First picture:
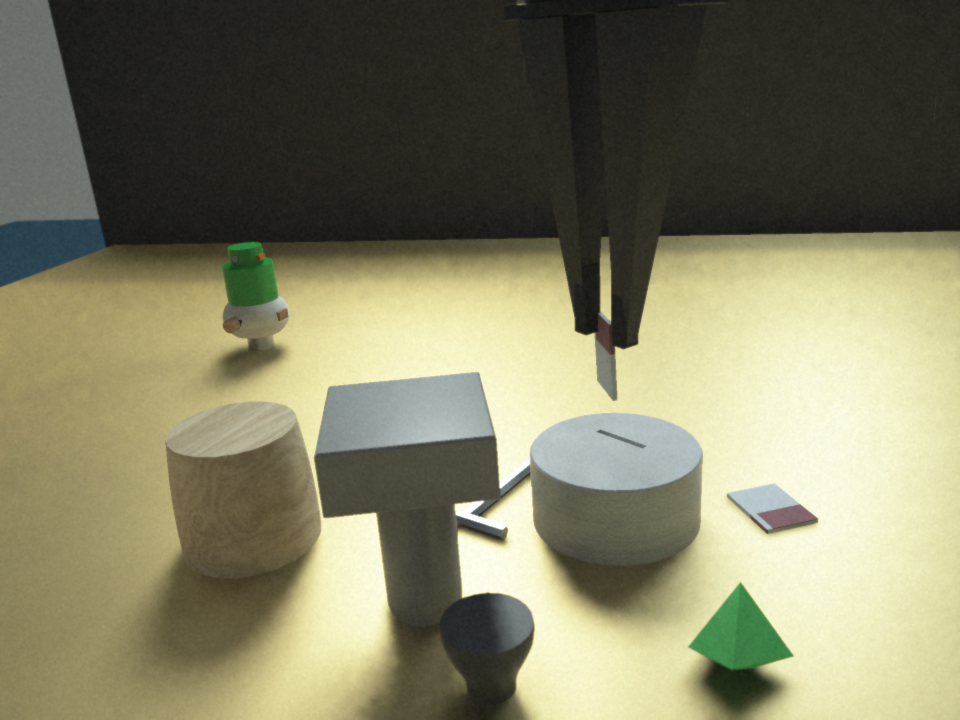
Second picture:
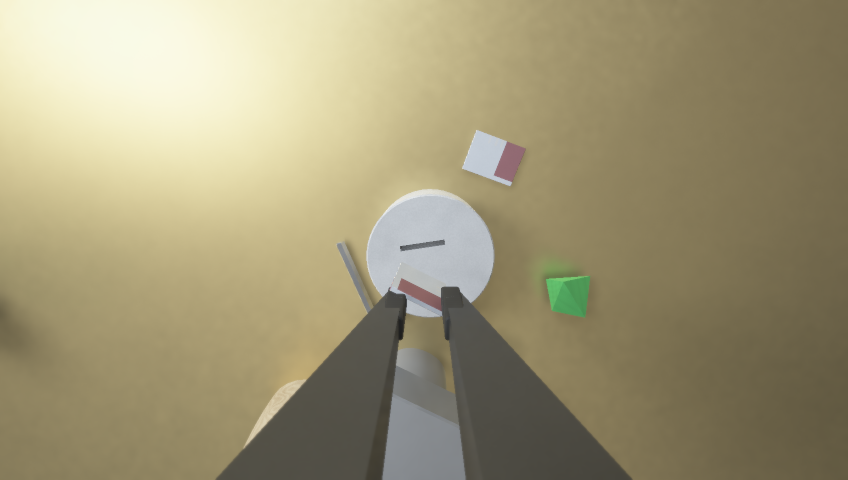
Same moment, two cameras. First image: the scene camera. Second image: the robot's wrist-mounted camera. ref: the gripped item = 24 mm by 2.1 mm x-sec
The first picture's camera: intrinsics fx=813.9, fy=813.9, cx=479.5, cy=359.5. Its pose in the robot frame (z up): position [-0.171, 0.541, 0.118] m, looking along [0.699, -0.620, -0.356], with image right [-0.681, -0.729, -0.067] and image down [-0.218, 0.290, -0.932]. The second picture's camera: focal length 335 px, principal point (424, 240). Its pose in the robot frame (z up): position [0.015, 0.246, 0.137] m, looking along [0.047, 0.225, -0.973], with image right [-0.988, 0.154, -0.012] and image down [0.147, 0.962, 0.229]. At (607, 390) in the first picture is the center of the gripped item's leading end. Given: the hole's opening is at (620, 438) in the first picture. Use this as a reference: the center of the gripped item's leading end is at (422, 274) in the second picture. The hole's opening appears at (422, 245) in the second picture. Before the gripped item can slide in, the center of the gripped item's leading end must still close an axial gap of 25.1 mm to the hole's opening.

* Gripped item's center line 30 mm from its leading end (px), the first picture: (603, 321)
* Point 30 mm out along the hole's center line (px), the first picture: (620, 374)
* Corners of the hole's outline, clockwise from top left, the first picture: (596, 431), (600, 429), (647, 445), (642, 448)
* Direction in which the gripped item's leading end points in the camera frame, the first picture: [0.10, 0.94, 0.32]
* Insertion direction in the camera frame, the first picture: [0.07, 0.93, 0.36]
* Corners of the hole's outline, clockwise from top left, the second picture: (399, 246), (444, 239), (445, 244), (400, 251)
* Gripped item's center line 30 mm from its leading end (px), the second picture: (418, 299)
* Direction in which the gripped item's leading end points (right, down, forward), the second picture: [0.06, -0.23, 0.97]
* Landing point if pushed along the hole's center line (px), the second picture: (423, 259)
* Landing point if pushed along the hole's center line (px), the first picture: (607, 444)
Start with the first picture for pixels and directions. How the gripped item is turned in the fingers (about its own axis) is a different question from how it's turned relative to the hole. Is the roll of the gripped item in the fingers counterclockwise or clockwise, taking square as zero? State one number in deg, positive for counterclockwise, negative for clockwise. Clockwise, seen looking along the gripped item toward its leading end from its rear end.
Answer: -27
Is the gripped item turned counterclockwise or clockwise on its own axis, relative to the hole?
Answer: Clockwise
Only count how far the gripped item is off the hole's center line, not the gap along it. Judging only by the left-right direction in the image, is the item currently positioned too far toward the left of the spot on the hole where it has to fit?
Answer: Yes
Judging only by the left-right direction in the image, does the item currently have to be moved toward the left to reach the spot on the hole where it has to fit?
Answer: No
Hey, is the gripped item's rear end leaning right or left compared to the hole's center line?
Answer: Left
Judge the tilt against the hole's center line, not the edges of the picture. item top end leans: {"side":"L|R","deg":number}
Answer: {"side":"L","deg":2}
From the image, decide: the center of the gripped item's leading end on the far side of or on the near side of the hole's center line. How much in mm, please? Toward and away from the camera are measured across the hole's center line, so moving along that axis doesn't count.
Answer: Near side, 6.0 mm
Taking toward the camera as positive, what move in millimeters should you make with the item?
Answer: -6.0 mm
